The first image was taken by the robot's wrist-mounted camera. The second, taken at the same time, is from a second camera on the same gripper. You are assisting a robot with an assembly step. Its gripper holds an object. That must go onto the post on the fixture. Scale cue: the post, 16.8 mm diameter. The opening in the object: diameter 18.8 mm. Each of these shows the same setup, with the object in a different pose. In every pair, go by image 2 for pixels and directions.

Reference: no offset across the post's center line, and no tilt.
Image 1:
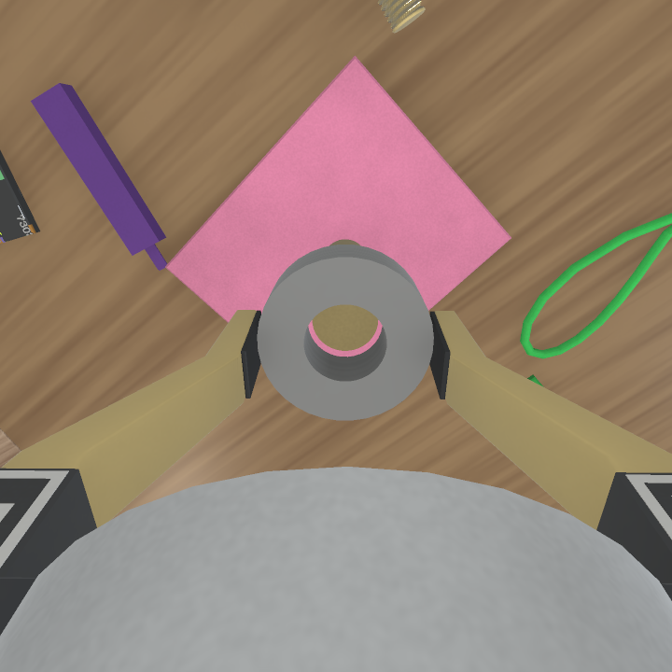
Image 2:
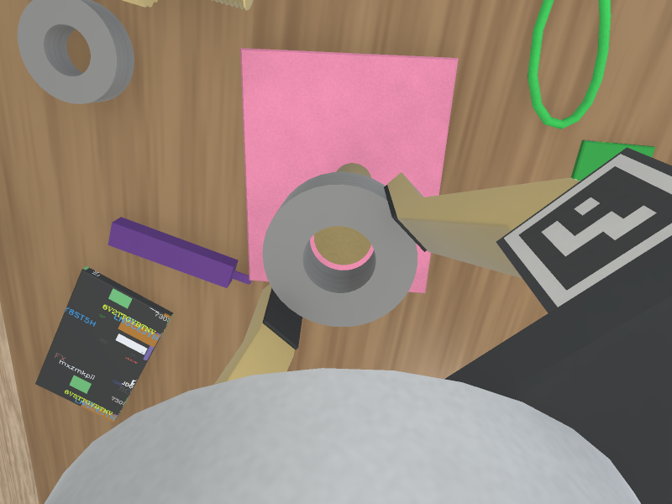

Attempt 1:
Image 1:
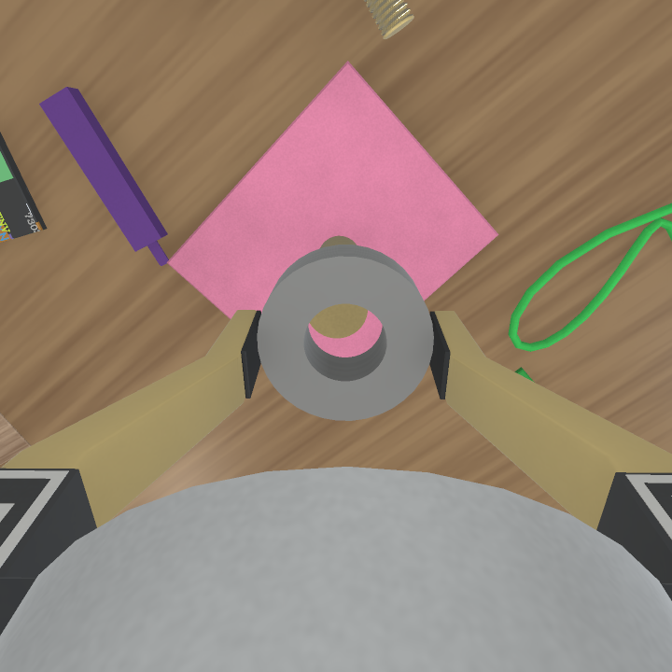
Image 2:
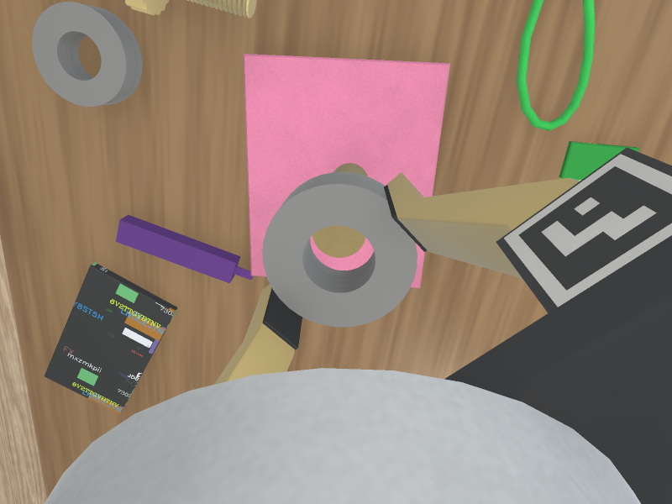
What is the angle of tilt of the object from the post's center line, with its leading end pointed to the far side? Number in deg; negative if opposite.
0
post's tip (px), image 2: (338, 232)
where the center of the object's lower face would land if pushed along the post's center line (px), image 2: (345, 228)
